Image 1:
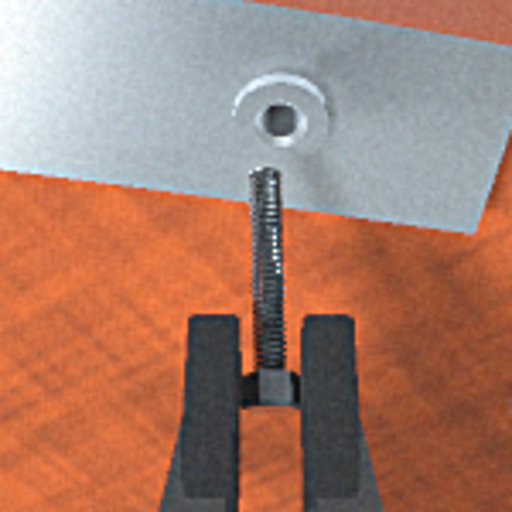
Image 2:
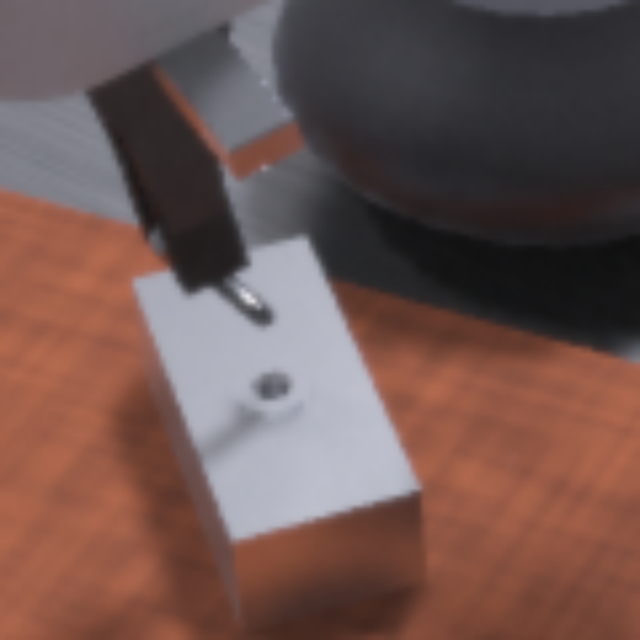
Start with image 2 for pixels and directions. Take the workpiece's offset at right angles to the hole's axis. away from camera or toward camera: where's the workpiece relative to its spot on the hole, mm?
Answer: away from camera, 2 mm
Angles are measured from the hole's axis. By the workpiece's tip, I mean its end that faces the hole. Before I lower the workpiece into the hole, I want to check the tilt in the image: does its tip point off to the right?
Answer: Yes
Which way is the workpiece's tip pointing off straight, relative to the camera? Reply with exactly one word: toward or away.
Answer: away
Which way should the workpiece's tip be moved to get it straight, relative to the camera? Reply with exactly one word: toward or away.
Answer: toward
